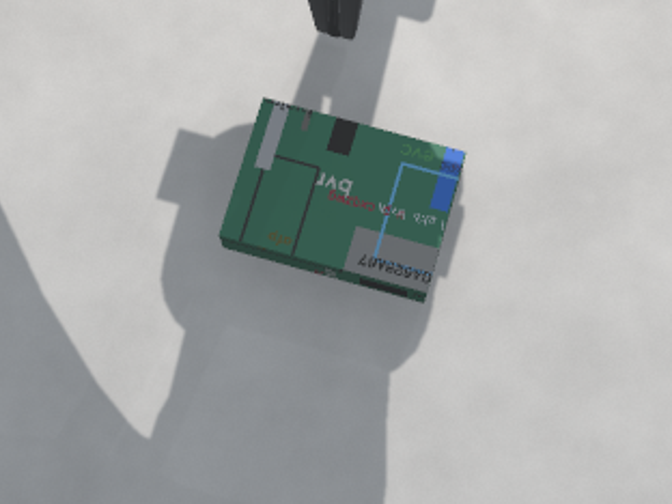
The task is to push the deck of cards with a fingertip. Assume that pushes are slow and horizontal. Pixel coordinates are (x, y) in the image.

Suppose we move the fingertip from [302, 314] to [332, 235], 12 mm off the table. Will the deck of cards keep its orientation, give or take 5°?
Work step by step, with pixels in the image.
In the image, it goes mostly up.
The center of mass is at [343, 200].
The push's line passes through the center of mass.
Pushing up, through the center of mass, slides it with almost no turn.
Answer: Yes
